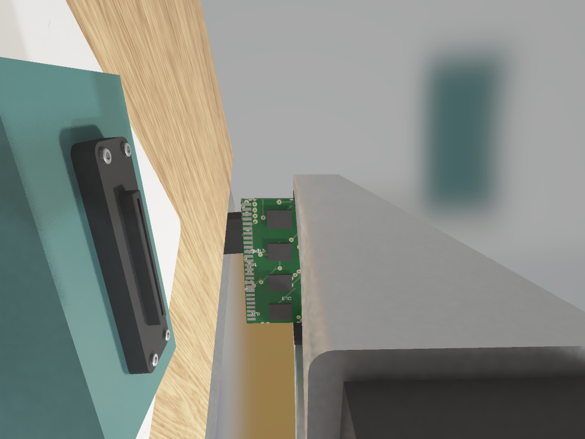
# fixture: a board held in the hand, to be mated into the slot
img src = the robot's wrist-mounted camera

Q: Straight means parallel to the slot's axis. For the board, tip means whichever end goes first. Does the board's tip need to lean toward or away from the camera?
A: It needs to lean away from the camera.

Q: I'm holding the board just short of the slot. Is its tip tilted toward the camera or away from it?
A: Toward the camera.

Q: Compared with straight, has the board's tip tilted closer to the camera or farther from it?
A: Closer to the camera.

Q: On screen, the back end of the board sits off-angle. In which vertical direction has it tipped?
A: Down

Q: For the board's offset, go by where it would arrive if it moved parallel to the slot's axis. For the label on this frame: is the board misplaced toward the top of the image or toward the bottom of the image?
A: Bottom

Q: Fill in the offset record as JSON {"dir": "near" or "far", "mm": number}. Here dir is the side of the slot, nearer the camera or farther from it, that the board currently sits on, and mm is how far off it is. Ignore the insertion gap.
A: {"dir": "near", "mm": 10.0}

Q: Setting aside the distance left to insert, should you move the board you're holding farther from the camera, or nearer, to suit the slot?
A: Farther
